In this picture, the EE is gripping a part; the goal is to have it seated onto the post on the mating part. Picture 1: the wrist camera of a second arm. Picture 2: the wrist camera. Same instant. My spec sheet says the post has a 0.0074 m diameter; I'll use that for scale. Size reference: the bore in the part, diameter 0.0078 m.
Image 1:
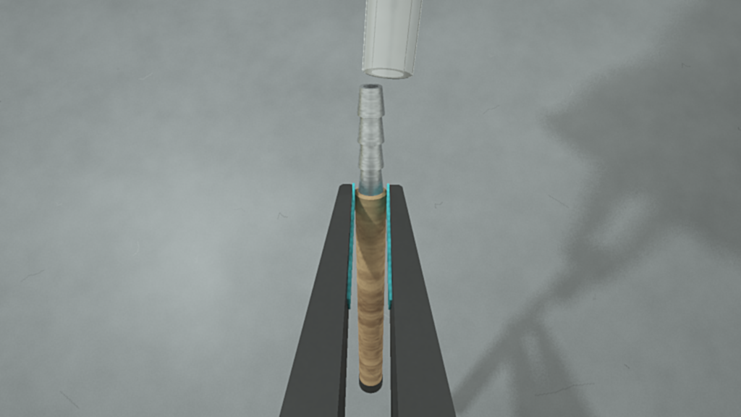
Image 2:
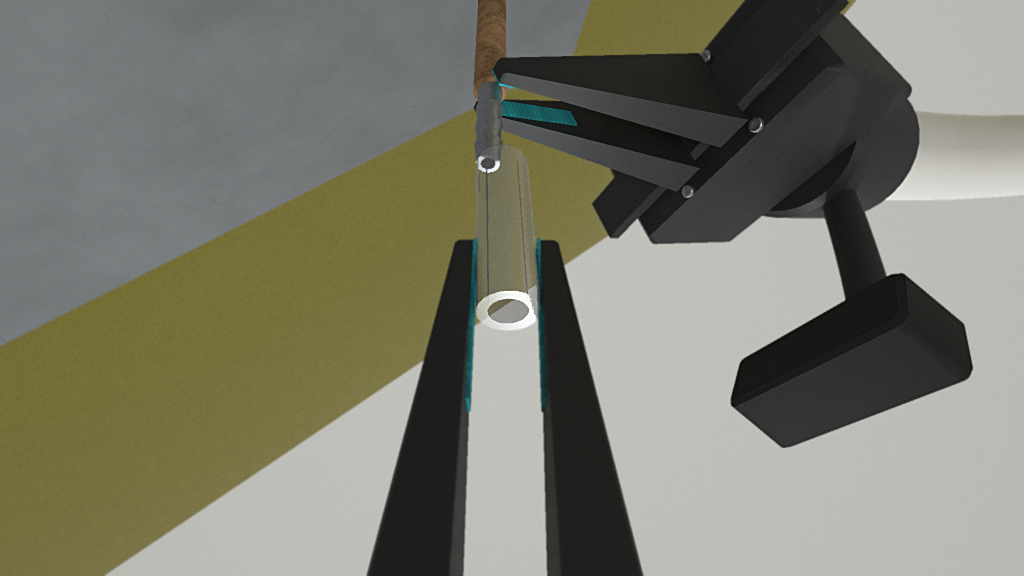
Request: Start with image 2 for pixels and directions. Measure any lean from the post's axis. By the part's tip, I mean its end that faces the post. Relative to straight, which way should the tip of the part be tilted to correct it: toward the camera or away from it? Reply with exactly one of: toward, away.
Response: toward
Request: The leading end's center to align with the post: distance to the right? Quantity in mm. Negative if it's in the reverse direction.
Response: -3.4
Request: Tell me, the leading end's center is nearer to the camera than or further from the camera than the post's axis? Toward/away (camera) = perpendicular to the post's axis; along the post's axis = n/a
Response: nearer
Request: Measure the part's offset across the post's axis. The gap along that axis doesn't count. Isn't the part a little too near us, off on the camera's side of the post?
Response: Yes
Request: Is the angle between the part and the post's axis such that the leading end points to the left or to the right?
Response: left
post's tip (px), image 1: (370, 86)
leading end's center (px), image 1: (387, 73)
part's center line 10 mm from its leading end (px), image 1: (391, 27)
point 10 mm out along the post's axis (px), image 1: (370, 43)
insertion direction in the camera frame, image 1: [0.00, 0.85, 0.52]
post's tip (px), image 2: (488, 163)
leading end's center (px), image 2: (502, 164)
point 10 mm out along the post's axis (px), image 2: (487, 192)
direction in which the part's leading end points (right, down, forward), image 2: [-0.04, -0.77, 0.64]
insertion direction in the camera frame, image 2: [-0.01, -0.81, 0.58]
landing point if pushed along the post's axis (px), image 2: (502, 154)
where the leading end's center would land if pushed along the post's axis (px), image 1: (387, 88)
